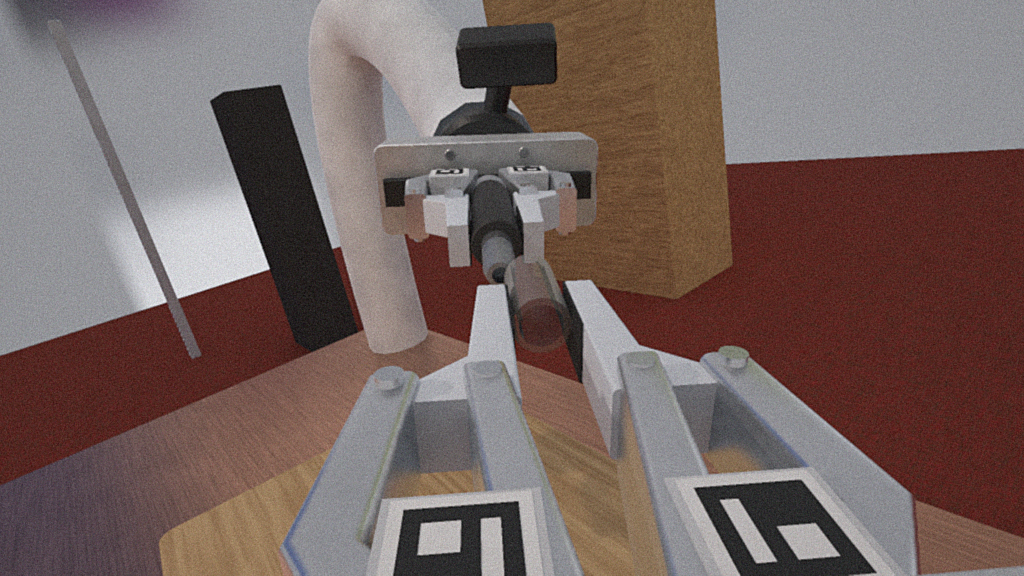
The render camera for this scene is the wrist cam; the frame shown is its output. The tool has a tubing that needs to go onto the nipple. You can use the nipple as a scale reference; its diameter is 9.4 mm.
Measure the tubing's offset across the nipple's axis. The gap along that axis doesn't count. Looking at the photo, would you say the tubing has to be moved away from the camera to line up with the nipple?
No
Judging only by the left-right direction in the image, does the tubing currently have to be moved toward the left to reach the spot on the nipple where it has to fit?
Yes
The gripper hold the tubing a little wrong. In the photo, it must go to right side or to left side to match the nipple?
Left side
